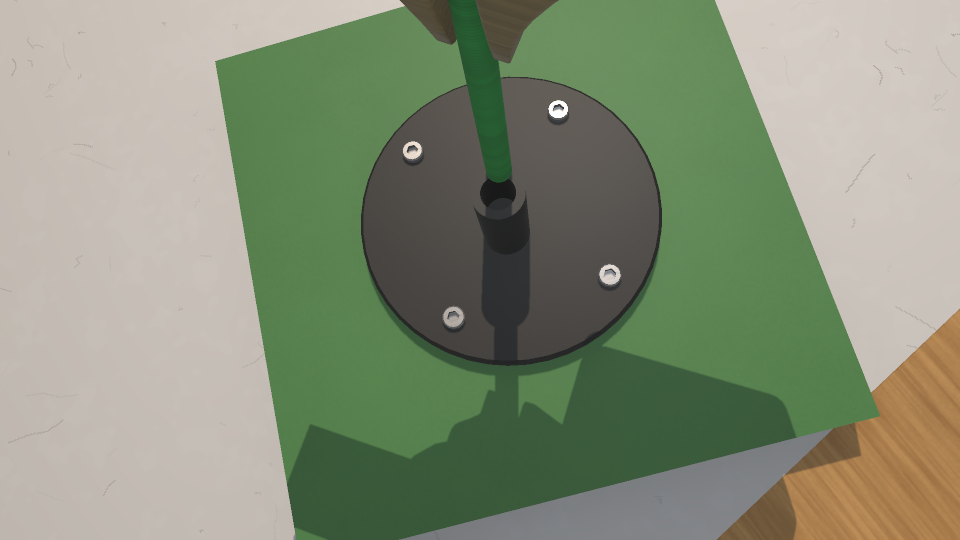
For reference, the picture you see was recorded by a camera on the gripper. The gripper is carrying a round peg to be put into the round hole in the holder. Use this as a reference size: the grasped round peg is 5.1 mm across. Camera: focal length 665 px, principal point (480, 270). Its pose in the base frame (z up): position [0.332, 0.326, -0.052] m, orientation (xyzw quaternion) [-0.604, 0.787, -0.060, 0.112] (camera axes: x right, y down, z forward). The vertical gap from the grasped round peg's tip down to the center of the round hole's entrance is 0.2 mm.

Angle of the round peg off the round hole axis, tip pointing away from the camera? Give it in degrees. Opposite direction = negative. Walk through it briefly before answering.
If it were straight, the round peg would be seen about 22° from end-on
It's seen about 24° from end-on
Its tail end leans 24 - 22 = 2° away from the camera, so its tip points towards the camera
Answer: -2

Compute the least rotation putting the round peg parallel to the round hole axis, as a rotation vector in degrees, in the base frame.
[-1, -1, 0]

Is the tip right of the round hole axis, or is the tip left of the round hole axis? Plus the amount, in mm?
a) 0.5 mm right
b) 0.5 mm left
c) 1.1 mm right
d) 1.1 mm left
c

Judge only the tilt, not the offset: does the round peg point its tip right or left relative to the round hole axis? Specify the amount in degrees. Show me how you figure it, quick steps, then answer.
Tip at (499, 170)
30 mm back along its center line: (485, 91)
If it were straight, that would be at (484, 96)
The difference has a component of 2.3 px right
At about 6.54 px/mm, that's 2.3 / 6.54 = 0.4 mm
Its tail end leans asin(0.4 / 30) = 1° that way, so its tip points left
Answer: Left, 1°

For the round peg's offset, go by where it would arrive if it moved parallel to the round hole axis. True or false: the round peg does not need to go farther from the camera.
True

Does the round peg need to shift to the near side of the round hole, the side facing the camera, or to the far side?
near

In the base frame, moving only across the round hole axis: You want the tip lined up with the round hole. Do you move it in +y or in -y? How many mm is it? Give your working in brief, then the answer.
Move right ≈ -1.1 mm, along [-0.06, -1.00, 0.00]
Move away from the camera ≈ -4.5 mm, along [1.00, -0.06, 0.00]
y: -1.1 × -1.0 + -4.5 × -0.06 = 1.4 mm
Answer: +y, 1.4 mm

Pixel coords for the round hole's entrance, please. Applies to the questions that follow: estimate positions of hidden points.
(498, 192)

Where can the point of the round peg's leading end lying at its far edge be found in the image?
(496, 158)

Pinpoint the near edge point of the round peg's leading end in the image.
(501, 182)

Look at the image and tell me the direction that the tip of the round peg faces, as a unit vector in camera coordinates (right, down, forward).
[0.10, 0.26, 0.96]

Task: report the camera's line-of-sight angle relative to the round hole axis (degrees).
20°

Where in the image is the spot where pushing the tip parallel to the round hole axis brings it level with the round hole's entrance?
(499, 170)

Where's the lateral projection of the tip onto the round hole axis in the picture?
(497, 192)
